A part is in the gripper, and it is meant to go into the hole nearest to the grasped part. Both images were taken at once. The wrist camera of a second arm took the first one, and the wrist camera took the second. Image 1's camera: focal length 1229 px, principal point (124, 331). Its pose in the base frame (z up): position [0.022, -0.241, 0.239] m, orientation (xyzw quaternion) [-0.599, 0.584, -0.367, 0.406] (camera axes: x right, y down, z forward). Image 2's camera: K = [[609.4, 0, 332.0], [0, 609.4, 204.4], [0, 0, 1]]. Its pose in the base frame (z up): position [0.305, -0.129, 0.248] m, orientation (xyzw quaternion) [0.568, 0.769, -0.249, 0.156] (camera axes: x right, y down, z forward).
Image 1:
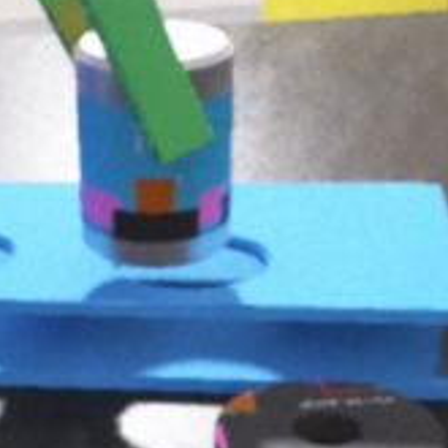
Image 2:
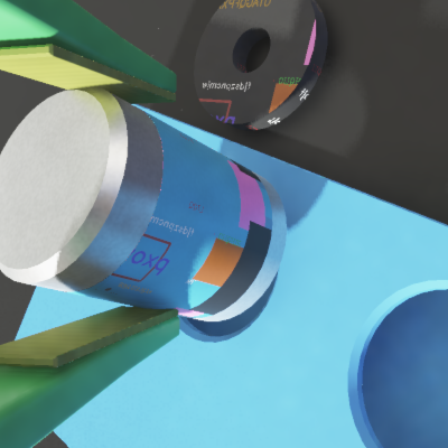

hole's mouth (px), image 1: (191, 258)
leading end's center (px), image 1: (155, 239)
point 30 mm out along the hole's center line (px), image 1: (189, 145)
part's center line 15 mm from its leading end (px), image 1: (155, 184)
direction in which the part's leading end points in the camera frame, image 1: [0.02, 0.88, 0.48]
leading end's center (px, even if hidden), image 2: (227, 245)
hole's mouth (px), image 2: (216, 260)
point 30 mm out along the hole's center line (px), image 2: (124, 242)
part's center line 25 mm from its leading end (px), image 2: (151, 216)
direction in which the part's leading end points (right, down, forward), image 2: [0.50, 0.29, 0.81]
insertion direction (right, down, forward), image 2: [0.52, 0.21, 0.83]
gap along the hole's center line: 7 mm
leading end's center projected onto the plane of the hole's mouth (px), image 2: (246, 249)
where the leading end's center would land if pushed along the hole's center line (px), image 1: (156, 266)

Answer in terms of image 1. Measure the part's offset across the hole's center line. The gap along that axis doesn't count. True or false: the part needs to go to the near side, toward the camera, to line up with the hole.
False

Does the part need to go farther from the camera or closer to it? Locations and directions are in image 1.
Farther from the camera, by 5 mm.

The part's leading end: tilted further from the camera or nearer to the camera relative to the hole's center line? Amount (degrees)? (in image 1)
5° further

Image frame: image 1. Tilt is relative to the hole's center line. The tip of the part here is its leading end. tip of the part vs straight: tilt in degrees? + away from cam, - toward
+5°
